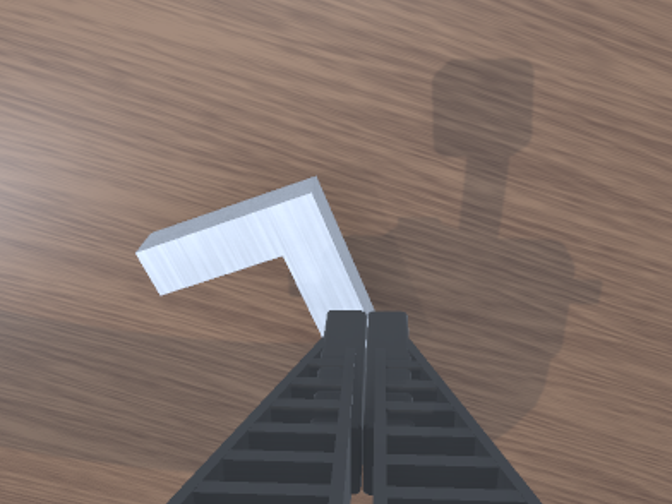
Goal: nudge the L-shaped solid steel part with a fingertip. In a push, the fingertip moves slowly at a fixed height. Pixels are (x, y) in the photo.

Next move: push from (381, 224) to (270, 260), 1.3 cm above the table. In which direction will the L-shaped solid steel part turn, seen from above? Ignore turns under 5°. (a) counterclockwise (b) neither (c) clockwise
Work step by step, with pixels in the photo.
In the photo, it goes mostly left.
The center of mass is at (286, 267). Projected to the push's height, it's at (284, 273).
The push's line passes above the center of mass.
Pushing left, above the center of mass, turns it counterclockwise.
Answer: a
